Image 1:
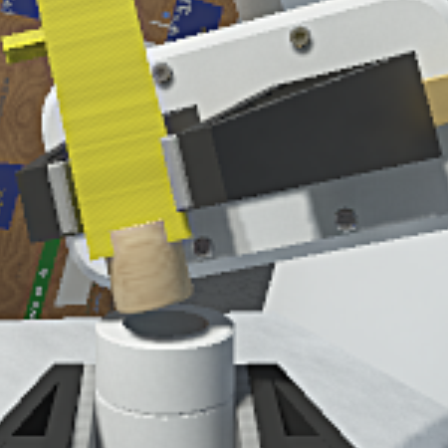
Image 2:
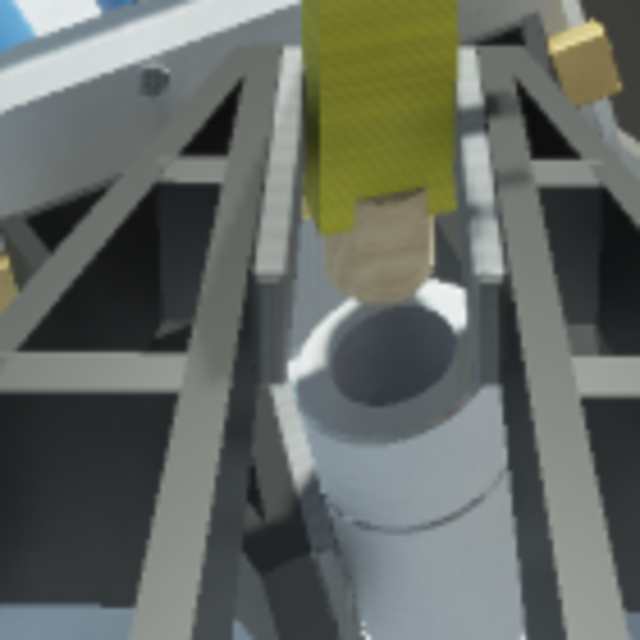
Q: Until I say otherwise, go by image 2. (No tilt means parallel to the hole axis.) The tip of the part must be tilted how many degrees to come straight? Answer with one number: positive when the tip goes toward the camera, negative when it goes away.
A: +5°
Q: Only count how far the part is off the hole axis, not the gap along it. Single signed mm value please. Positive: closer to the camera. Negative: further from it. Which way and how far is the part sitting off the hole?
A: -6
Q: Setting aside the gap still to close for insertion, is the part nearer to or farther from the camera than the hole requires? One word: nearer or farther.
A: farther
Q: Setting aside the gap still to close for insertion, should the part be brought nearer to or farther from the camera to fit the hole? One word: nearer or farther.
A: nearer
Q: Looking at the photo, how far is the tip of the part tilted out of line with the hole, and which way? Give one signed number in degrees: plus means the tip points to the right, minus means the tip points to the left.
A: -14°
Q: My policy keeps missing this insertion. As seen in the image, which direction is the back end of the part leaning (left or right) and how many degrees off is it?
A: Right, 14 degrees
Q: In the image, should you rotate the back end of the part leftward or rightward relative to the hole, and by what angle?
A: Leftward, 14°
